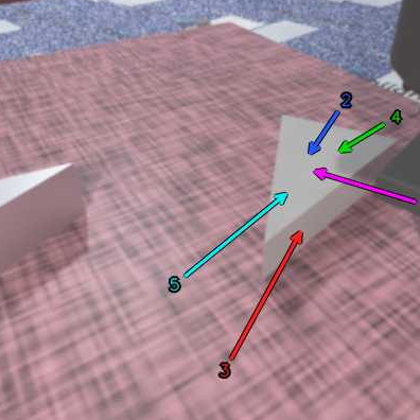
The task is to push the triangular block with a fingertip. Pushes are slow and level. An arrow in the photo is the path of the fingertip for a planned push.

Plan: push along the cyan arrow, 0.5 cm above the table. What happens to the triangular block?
It slides, and turns counterclockwise by about 15° (seen from above).
